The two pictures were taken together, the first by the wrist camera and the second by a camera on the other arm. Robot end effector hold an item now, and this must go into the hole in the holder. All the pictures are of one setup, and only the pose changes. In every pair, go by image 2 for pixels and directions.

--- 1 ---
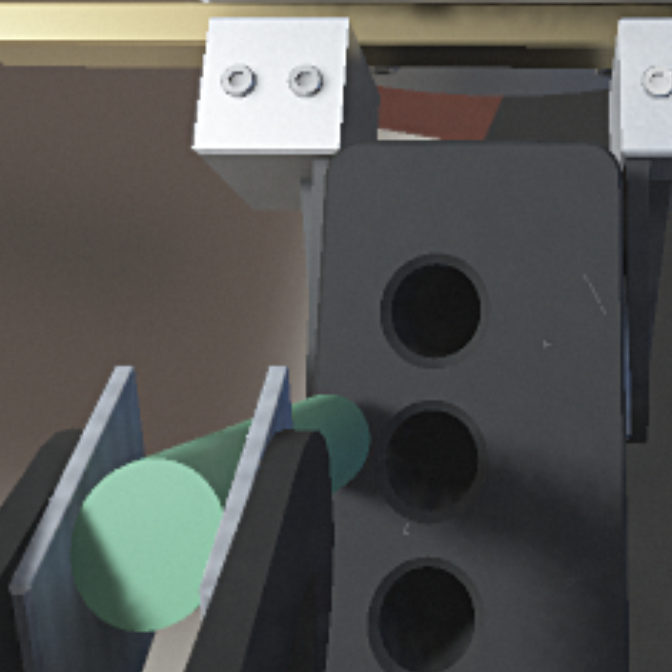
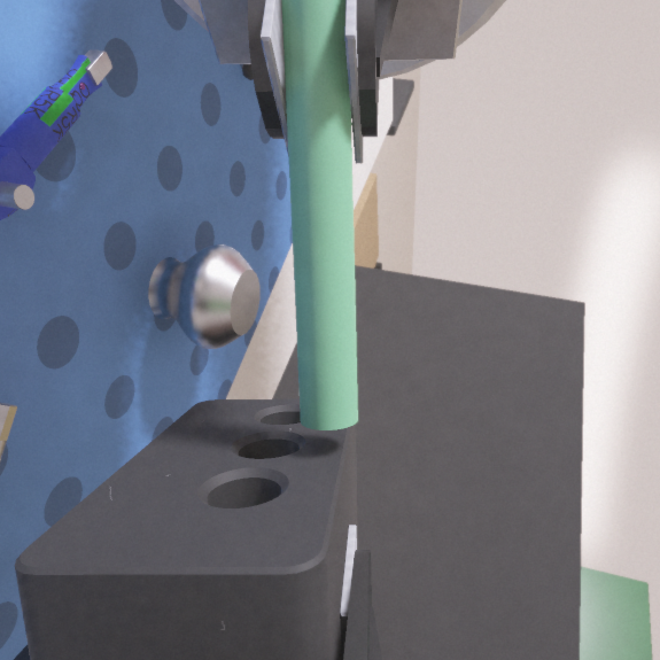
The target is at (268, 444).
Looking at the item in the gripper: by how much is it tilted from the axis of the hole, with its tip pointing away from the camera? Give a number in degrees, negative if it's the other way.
0.0
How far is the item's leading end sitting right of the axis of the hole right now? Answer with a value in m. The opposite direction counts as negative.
0.009
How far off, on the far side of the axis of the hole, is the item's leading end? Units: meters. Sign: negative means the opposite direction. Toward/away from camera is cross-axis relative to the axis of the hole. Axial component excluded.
-0.004
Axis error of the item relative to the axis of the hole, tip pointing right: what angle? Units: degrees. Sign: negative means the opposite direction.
0.0
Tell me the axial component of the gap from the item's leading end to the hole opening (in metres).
0.005

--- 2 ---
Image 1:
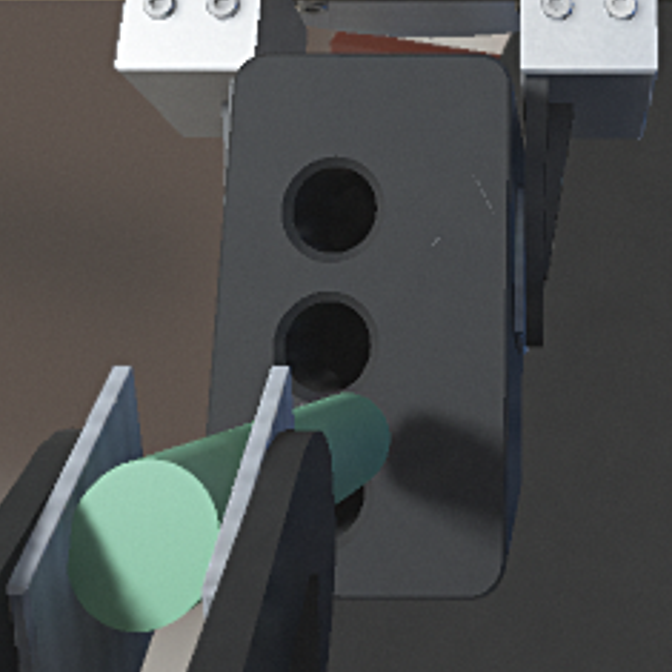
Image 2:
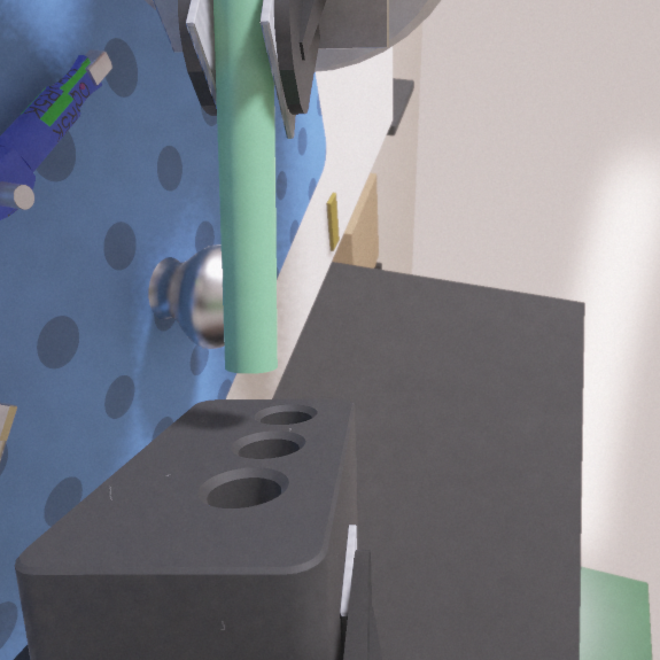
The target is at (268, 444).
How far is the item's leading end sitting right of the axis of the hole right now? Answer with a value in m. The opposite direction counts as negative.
-0.002
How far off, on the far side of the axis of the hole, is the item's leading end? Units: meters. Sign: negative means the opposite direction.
0.009
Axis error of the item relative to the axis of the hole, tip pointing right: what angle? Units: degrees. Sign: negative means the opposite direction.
-2.2
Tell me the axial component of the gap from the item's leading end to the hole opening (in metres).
0.010

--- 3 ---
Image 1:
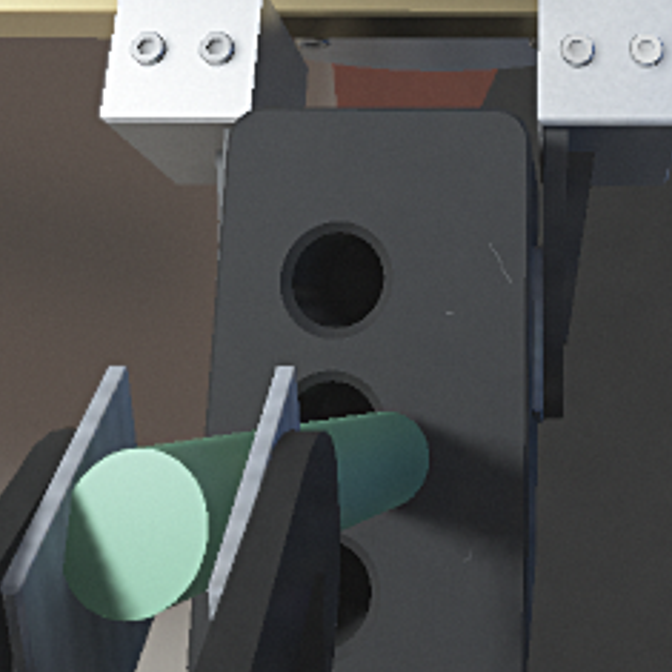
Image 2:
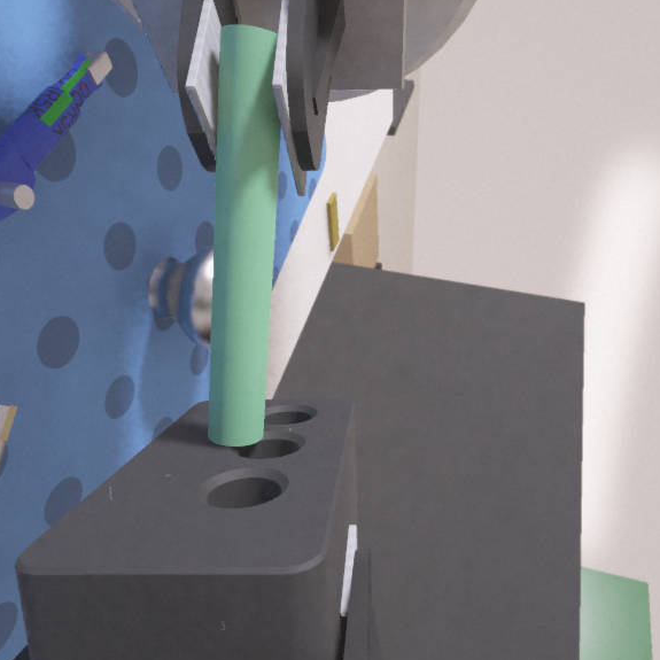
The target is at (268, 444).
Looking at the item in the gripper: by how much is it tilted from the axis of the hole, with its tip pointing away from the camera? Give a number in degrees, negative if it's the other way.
4.0
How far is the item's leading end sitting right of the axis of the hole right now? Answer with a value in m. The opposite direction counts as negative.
-0.005
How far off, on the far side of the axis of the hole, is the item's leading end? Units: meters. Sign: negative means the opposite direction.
0.004
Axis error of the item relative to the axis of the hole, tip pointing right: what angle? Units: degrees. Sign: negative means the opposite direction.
-6.0
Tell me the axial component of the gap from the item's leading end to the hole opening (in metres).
0.001

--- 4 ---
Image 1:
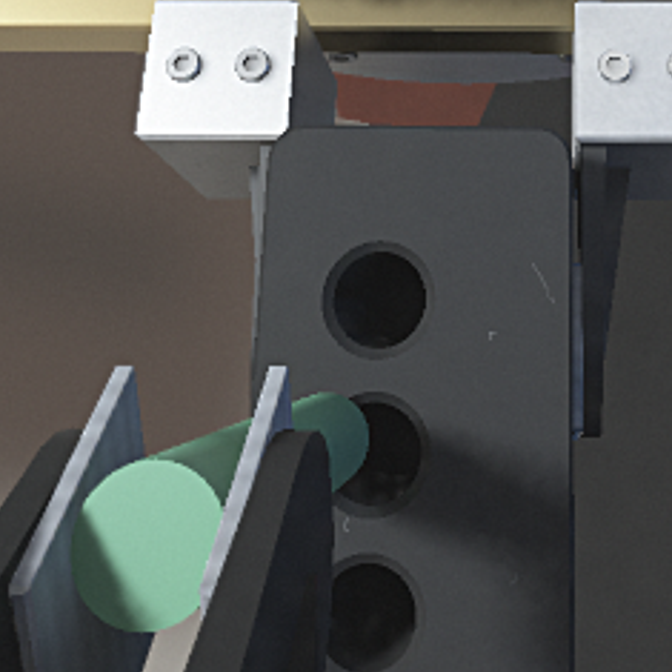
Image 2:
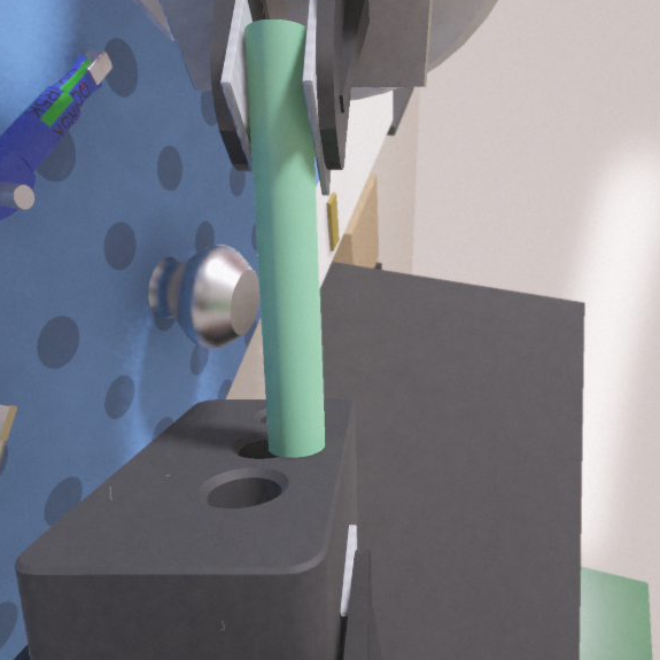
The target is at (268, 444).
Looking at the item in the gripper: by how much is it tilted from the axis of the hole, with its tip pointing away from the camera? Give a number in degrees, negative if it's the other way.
0.0
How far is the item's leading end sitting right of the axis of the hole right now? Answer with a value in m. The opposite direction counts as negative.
0.004
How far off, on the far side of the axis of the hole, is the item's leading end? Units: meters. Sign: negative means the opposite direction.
-0.002
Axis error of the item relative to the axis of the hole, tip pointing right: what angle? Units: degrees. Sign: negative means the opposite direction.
0.0
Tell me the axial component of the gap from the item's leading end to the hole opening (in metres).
0.000

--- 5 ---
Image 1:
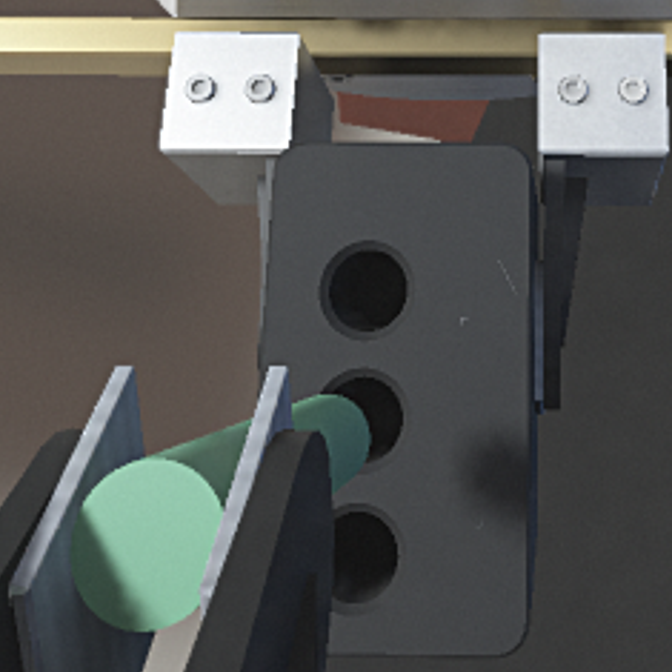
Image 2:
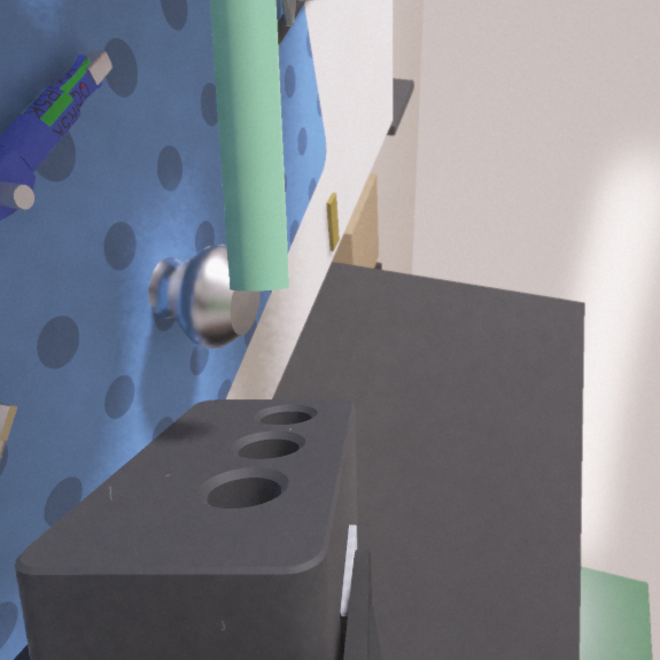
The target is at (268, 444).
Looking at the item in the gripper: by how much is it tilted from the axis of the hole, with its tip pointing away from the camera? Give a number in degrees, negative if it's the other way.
0.0
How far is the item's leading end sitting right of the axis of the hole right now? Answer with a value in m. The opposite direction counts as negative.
0.000
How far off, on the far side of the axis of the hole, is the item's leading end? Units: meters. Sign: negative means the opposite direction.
0.000
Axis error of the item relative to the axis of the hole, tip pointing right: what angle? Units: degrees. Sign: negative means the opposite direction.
0.0
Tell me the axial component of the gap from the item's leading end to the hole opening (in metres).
0.024
